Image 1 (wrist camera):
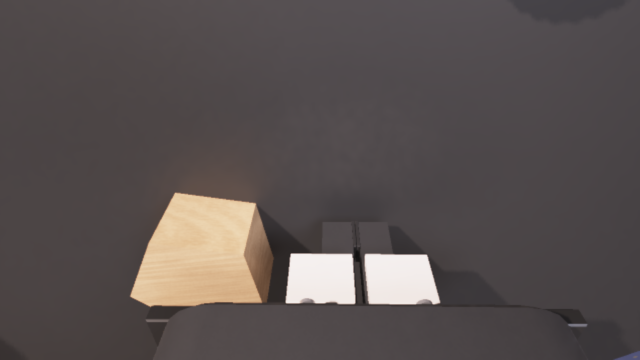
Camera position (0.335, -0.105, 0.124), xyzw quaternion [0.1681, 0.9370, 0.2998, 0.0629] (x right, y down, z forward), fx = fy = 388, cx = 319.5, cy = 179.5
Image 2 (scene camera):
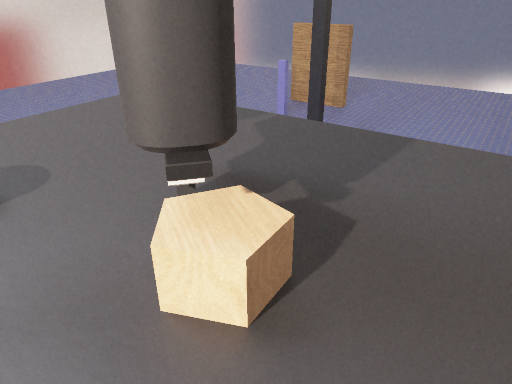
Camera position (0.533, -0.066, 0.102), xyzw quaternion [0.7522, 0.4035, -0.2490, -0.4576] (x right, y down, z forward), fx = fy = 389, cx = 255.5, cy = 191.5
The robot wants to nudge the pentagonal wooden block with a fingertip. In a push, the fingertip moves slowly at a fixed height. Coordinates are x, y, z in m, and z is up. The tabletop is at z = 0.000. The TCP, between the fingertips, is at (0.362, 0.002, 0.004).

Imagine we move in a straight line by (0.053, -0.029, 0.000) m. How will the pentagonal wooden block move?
It slides, and turns counterclockwise by about 50° (seen from above).

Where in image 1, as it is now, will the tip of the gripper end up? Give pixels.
(207, 212)

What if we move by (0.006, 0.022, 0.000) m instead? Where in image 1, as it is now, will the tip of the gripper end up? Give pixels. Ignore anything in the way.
(357, 266)
